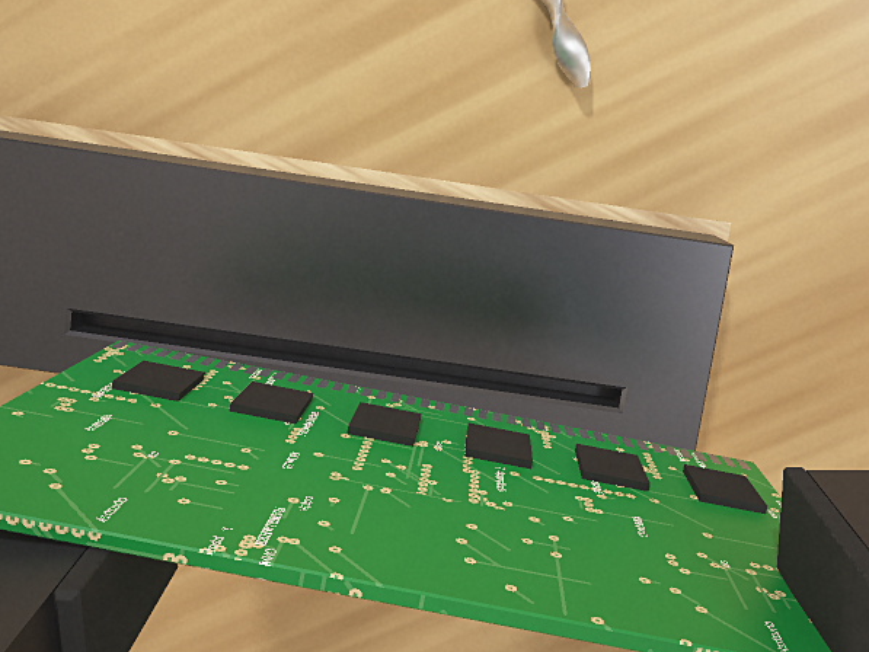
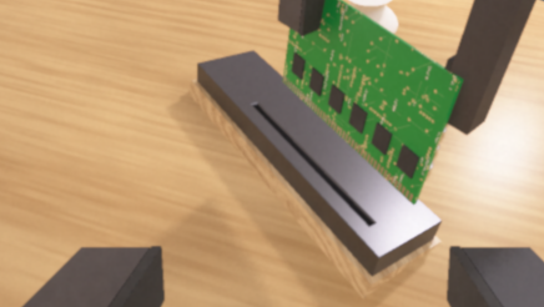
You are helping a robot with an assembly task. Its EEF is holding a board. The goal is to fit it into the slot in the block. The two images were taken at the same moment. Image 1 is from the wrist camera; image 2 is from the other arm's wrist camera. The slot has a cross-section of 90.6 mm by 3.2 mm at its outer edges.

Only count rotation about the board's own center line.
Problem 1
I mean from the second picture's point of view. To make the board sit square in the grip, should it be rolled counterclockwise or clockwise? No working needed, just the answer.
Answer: counterclockwise
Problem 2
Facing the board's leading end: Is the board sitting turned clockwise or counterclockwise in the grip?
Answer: counterclockwise
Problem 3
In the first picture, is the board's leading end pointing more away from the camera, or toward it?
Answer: away
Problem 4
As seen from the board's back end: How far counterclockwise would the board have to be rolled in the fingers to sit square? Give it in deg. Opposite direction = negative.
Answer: 11
